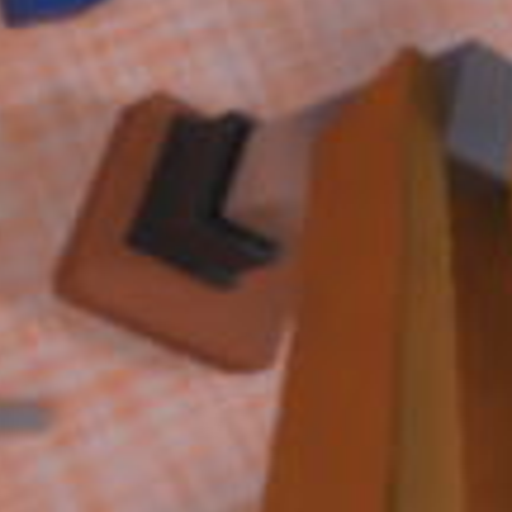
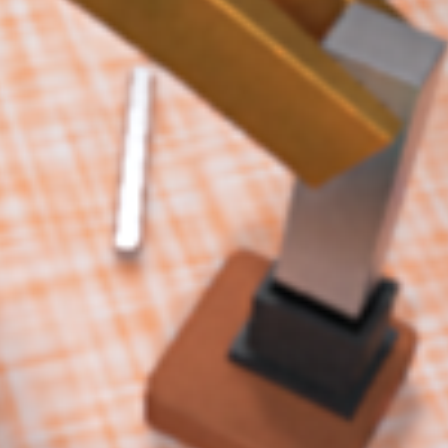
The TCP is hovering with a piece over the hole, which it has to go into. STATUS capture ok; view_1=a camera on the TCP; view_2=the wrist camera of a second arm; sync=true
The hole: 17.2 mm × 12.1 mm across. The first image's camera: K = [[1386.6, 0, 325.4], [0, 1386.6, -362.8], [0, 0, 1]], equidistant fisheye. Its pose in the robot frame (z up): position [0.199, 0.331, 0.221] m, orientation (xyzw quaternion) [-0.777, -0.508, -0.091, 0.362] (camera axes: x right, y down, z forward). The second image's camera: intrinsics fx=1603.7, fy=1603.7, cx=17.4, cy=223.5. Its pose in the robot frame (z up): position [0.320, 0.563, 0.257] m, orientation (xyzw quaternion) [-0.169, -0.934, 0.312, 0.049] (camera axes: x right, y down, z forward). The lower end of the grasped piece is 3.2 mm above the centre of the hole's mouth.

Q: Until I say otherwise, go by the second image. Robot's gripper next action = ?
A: It's lined up and straight, so guide it straight in.
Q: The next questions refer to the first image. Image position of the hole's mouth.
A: (255, 186)
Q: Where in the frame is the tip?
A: (264, 186)
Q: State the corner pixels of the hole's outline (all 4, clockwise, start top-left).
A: (239, 121), (304, 154), (271, 252), (203, 220)
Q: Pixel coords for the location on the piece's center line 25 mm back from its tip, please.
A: (350, 158)
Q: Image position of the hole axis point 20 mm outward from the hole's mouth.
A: (321, 165)
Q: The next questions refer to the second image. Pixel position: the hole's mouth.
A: (327, 288)
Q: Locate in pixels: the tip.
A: (327, 276)
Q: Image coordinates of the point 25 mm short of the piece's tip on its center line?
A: (350, 184)
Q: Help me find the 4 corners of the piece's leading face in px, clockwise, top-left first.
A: (300, 237), (381, 275), (356, 317), (273, 278)
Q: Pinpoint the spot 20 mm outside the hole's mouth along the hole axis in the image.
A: (345, 217)
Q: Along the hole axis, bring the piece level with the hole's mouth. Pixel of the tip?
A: (325, 287)
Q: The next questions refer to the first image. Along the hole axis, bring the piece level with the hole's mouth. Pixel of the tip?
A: (254, 189)
